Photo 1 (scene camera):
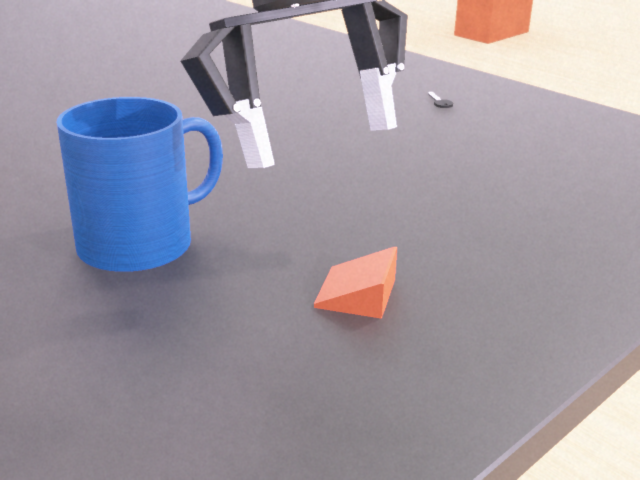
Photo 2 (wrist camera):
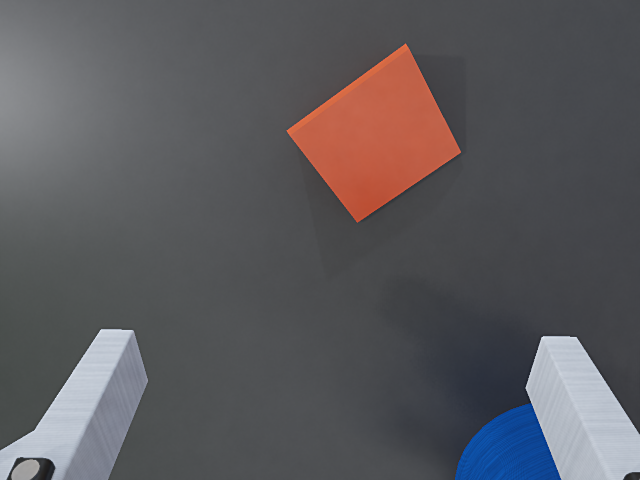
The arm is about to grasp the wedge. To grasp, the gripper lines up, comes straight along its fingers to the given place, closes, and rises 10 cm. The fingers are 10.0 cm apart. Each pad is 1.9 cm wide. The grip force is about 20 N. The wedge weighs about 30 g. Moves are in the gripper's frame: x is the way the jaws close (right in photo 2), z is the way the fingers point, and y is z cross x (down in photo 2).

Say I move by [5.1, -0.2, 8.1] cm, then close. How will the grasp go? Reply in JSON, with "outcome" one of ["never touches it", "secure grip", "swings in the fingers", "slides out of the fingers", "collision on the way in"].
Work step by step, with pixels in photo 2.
Open fingertips: [339, 199] and [601, 201]
Their height above the table: 1.0 cm
Way in: a finger hits the wedge at [324, 179].
Answer: {"outcome": "collision on the way in"}

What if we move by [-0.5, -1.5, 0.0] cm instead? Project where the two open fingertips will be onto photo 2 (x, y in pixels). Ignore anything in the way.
[108, 311] and [526, 317]
